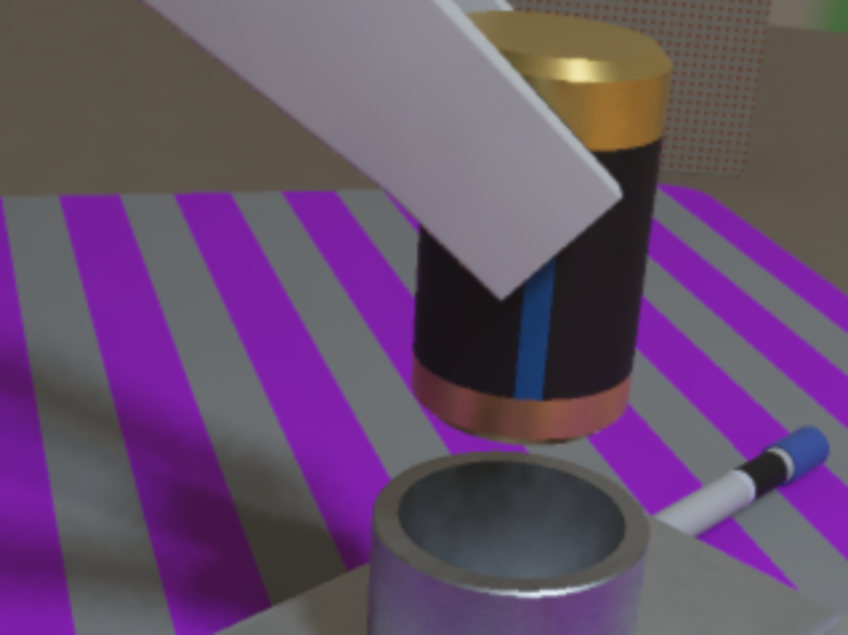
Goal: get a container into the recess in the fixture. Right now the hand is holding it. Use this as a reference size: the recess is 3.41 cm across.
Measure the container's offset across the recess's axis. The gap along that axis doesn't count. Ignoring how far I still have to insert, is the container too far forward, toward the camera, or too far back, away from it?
It's too far forward.
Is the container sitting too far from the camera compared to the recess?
No
